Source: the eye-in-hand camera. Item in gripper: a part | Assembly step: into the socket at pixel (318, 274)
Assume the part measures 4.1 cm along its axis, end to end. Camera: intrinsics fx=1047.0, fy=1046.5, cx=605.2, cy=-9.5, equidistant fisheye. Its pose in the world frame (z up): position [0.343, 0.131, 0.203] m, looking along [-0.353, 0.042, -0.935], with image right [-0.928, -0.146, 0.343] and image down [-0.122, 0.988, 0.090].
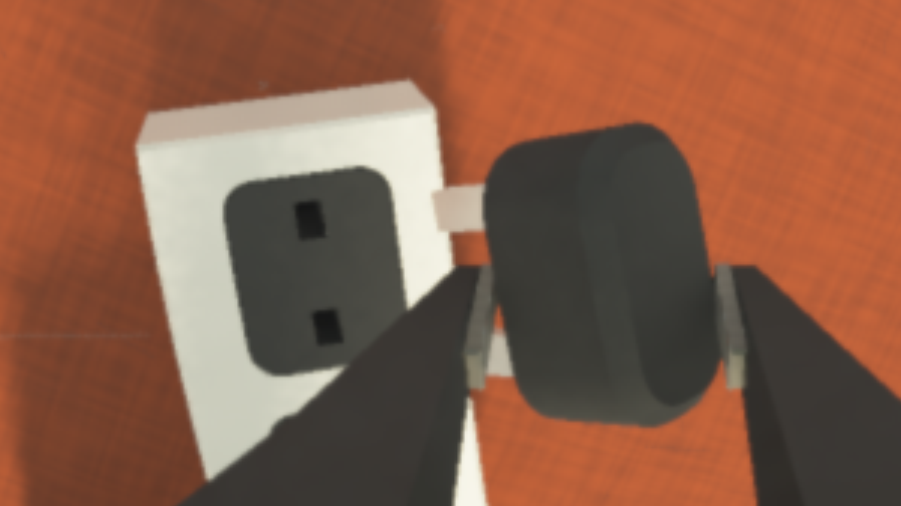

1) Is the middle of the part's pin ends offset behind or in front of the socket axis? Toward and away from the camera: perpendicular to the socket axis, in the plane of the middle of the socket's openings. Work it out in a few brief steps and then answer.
Leading end at (455, 280), socket at (318, 274)
Gap along the axis ≈ 41.4 mm
Pushed straight in, it lands at (409, 203)
Its miss has a component of 33.6 px toward the viewer
Scale that way ≈ 4.99 px/mm
Offset = 33.6 / 4.99 = 6.7 mm
Answer: In front
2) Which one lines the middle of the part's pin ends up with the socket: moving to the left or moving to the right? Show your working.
Leading end at (455, 280), socket at (318, 274)
Gap along the axis ≈ 41.4 mm
Pushed straight in, it lands at (409, 203)
Its miss has a component of 110.4 px to the right
Scale that way ≈ 5.24 px/mm
Offset = 110.4 / 5.24 = 21.1 mm
Answer: Left
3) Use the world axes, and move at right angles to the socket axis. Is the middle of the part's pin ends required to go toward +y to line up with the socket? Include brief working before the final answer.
Move to the right ≈ -21.1 mm, along [-0.89, -0.45, 0.00]
Move away from the viewer ≈ 6.7 mm, along [-0.45, 0.89, 0.00]
y: -21.1 × -0.45 + 6.7 × 0.89 = 15.5 mm
Answer: Yes
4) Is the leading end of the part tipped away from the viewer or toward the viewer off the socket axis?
Away
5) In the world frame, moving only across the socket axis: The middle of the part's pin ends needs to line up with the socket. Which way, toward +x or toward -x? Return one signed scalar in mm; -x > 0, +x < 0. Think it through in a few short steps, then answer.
Move to the right ≈ -21.1 mm, along [-0.89, -0.45, 0.00]
Move away from the viewer ≈ 6.7 mm, along [-0.45, 0.89, 0.00]
x: -21.1 × -0.89 + 6.7 × -0.45 = 15.8 mm
Answer: -15.8
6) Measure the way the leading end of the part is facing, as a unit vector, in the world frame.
[0.45, 0.34, -0.82]
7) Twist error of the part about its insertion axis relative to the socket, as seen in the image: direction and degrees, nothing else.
clockwise 3°
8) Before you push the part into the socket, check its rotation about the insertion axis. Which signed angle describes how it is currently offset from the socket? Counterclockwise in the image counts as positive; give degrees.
-3°
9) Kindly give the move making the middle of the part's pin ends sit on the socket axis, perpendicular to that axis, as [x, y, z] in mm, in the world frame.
[15.8, 15.4, 0.0]
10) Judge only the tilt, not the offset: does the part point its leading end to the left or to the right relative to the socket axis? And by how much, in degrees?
Left, 34°
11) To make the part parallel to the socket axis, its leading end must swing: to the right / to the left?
Right
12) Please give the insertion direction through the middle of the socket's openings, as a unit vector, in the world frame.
[0.00, 0.00, -1.00]
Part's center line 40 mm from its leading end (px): (664, 274)
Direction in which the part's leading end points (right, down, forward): [-0.75, 0.21, 0.63]
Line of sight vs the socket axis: 21°
